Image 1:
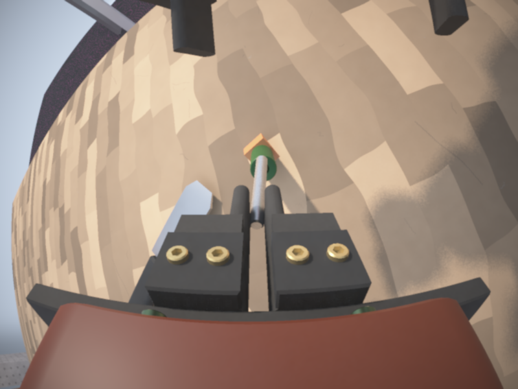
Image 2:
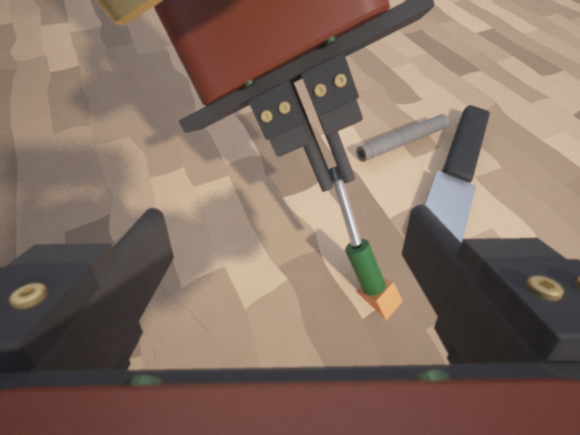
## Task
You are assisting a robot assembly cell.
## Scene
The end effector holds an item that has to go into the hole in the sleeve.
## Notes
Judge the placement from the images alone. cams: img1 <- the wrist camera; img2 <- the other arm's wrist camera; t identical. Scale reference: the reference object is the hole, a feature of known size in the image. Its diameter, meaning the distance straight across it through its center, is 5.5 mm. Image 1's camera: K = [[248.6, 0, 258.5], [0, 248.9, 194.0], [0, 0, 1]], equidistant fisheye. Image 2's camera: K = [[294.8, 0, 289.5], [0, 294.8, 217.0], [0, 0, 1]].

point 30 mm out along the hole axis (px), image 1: (266, 192)
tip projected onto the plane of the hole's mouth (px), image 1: (261, 156)
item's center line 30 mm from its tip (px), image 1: (257, 207)
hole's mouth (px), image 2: (356, 245)
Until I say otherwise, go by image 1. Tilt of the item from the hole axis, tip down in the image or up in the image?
up
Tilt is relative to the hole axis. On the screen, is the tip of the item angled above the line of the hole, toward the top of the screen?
Yes
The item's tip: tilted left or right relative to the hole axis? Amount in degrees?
right, 4°
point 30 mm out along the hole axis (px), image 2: (335, 195)
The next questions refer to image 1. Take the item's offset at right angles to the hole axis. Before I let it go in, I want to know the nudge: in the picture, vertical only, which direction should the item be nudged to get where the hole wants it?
Down
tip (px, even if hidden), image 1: (261, 159)
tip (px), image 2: (356, 244)
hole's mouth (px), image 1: (263, 169)
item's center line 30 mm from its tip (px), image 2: (338, 184)
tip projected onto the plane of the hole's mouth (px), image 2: (359, 252)
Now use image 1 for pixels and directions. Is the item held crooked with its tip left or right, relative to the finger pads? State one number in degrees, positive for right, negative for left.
4
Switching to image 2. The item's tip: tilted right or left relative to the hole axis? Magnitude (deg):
left, 6°
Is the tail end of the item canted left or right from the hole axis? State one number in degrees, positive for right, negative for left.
6
